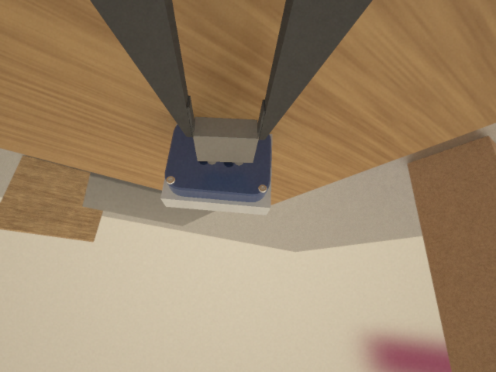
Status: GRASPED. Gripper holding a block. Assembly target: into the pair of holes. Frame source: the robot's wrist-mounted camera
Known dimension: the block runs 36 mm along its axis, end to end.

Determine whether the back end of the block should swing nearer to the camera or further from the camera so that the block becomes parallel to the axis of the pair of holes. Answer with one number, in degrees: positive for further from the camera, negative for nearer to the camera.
0
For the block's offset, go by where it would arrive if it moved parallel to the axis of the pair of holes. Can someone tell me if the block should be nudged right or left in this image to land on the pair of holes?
It should be nudged left.
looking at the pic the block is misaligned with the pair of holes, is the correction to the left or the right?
to the left
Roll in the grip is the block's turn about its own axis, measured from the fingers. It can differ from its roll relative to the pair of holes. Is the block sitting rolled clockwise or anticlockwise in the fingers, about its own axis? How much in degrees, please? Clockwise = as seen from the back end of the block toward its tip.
0°
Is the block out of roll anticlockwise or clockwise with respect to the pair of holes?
Anticlockwise
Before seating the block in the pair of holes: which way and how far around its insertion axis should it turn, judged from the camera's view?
clockwise 4°
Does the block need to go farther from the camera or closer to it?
Farther from the camera, by 5.6 mm.
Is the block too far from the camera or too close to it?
Too close to the camera, by 5.6 mm.
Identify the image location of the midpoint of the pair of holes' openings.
[216, 161]
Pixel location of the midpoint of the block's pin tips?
[225, 161]
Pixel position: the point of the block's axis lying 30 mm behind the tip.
[226, 134]
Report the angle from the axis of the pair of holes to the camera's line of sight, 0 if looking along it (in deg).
28°
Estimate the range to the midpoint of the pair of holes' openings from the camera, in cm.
17.7 cm
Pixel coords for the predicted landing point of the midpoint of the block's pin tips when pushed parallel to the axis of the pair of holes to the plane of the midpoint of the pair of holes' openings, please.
[225, 168]
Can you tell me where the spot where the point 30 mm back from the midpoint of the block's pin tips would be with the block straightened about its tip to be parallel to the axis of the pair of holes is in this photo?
[226, 134]
